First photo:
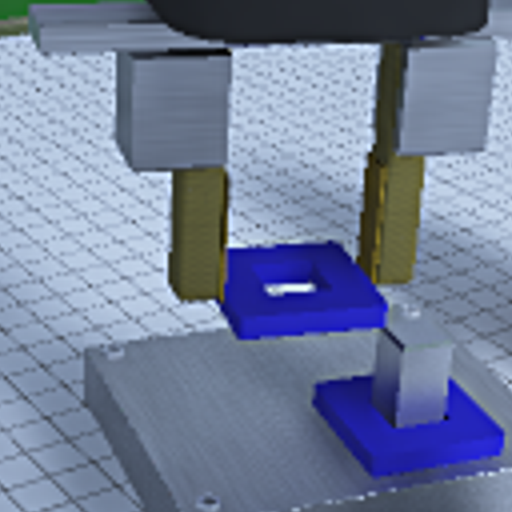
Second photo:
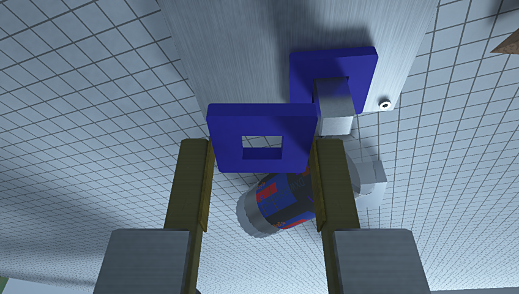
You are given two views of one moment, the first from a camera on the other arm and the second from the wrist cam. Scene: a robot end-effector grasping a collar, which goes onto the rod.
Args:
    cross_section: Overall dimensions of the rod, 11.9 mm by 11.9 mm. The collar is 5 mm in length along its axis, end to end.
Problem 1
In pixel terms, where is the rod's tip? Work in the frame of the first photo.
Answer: [415, 332]
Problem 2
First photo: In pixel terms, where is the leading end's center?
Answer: [289, 299]
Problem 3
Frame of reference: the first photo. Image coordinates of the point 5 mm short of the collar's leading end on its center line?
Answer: [291, 278]
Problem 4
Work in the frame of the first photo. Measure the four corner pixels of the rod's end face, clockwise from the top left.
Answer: [383, 324], [425, 318], [448, 340], [405, 346]
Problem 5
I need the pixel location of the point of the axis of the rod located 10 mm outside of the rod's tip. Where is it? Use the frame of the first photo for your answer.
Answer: [420, 290]
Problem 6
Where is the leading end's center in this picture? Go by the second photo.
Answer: [261, 135]
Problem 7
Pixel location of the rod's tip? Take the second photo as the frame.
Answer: [336, 126]
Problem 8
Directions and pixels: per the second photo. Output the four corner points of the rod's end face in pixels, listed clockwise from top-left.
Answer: [323, 118], [353, 116], [348, 134], [321, 135]
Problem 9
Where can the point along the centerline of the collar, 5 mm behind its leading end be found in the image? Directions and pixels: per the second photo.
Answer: [261, 147]
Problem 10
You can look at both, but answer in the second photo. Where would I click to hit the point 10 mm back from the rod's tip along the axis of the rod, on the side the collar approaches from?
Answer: [340, 148]
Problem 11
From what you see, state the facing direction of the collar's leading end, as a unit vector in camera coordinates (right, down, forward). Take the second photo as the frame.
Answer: [0.00, -0.82, 0.58]
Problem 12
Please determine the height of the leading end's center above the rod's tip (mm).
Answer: 8.0
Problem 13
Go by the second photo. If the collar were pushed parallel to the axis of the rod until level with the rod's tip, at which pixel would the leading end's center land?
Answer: [261, 117]
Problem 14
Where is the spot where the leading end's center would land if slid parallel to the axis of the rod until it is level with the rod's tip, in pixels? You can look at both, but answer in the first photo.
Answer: [287, 332]
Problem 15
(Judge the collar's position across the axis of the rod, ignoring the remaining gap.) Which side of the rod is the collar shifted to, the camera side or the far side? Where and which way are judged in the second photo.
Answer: The camera side, 9.6 mm.
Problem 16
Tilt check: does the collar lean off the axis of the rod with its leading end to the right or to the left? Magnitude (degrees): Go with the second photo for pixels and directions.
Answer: 0 degrees
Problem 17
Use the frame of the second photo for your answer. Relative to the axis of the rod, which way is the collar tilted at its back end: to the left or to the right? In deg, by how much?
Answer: 0 degrees
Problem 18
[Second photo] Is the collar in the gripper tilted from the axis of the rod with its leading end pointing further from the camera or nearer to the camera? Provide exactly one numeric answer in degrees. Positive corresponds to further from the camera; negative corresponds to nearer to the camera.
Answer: 0
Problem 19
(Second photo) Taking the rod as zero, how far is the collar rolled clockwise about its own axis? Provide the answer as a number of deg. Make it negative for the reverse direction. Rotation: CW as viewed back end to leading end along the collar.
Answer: +5
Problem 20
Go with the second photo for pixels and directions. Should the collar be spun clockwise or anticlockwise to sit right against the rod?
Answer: anticlockwise
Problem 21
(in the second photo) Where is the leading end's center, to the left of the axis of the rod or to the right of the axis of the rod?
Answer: Left
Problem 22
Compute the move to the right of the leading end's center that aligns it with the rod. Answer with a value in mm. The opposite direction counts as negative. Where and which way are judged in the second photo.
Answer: +26.3
